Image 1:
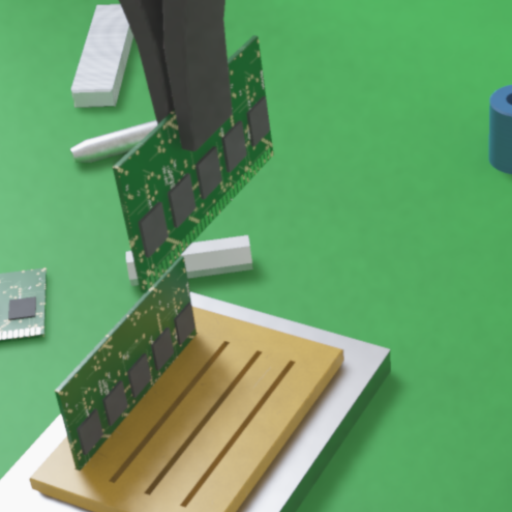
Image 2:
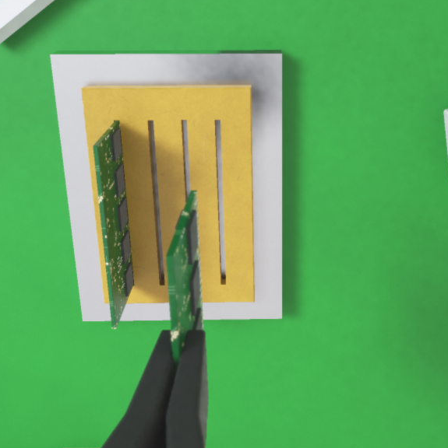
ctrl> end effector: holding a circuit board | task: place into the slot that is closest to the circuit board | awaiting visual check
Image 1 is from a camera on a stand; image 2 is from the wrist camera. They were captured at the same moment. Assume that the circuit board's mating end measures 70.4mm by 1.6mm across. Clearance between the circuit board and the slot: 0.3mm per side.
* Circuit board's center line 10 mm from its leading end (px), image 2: [195, 326]
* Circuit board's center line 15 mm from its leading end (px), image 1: [203, 175]
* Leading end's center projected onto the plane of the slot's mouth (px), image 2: [218, 202]
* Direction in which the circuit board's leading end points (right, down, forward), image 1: [0.04, 0.75, 0.66]
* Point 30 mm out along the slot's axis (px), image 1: [230, 360]
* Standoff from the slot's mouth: 81.3 mm
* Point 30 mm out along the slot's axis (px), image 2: [215, 237]
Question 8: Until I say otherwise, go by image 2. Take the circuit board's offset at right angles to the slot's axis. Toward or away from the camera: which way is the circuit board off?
Toward the camera
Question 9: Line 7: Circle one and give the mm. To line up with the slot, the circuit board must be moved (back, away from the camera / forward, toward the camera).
Back, away from the camera, 1.6 mm
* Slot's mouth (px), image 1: [240, 429]
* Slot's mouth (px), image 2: [220, 206]
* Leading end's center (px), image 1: [211, 219]
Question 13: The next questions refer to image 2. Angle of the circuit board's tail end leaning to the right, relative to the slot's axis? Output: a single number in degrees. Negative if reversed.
-1
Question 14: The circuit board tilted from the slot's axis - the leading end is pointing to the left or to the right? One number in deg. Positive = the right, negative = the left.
1
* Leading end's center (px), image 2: [199, 306]
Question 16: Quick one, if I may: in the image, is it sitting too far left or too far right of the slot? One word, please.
left
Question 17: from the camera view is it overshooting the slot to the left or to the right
to the left
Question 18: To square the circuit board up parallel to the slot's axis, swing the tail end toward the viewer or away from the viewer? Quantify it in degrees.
0°
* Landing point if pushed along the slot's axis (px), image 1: [241, 425]
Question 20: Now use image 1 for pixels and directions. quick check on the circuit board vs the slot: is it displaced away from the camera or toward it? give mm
away from the camera, 1.7 mm
